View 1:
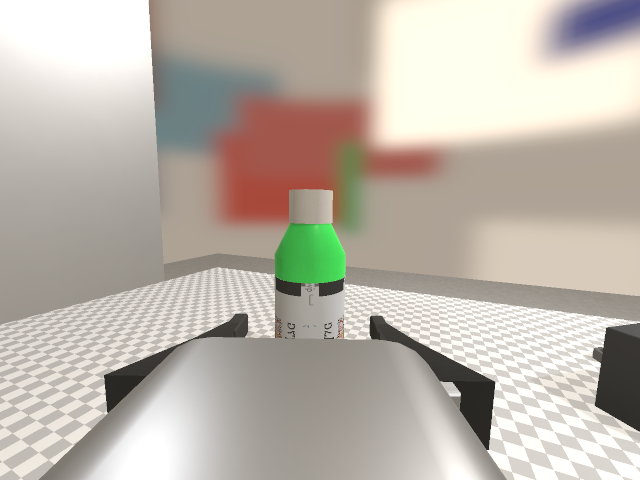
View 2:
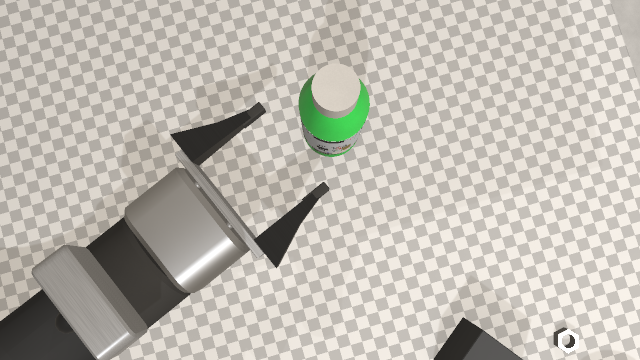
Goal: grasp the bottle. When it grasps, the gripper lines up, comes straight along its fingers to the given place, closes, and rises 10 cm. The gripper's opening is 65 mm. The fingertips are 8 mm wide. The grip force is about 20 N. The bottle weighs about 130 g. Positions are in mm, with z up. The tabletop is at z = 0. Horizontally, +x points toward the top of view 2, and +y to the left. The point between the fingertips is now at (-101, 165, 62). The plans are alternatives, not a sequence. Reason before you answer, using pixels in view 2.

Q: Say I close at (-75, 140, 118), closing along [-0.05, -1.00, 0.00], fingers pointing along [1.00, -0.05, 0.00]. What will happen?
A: Open fingertips: (278, 87) and (385, 93)
Their height above the table: 118 mm
Way in: clear.
The fingers overlap it by 16 mm from their tips.
Width at the pads: 27 mm
Once gripped, the pads press on it head-on.
Weight: about 130 g
Center of mass: (332, 114)
The pads can hold that.
Answer: It's held firmly, and lifts cleanly.

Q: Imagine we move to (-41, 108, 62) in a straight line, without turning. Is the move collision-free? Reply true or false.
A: Path of the gripper's tip: (294, 146) to (374, 62)
Height above the table: 62 mm to 62 mm
After 75 mm, the body of the gripper hits the bottle at (307, 135).
Answer: false

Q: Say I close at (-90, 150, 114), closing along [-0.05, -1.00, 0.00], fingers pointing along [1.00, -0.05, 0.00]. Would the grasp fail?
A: Open fingertips: (261, 113) and (368, 119)
Their height above the table: 114 mm
Way in: clear.
The fingers overlap it by 1 mm from their tips.
They only catch its edge, so the first finger pushes it aside.
Answer: Yes.
